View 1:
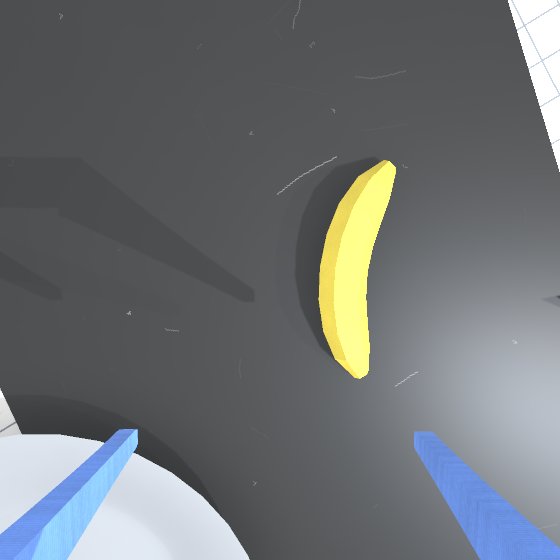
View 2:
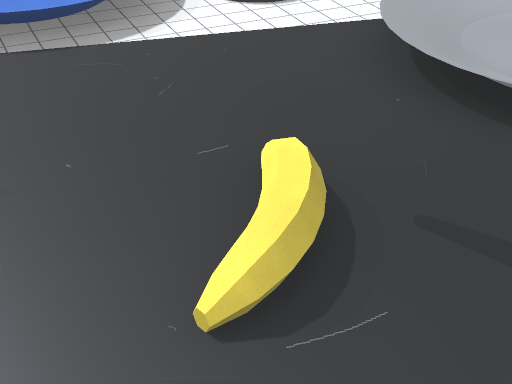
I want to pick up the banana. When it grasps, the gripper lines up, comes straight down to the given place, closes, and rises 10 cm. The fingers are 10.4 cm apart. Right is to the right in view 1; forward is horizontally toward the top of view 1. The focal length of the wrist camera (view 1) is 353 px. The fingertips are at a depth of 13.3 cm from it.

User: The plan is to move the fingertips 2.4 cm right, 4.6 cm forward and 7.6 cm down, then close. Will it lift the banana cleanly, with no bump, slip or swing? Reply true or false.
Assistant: true

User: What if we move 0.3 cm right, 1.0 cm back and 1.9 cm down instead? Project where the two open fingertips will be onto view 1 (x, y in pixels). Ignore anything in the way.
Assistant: [162, 435] and [402, 437]
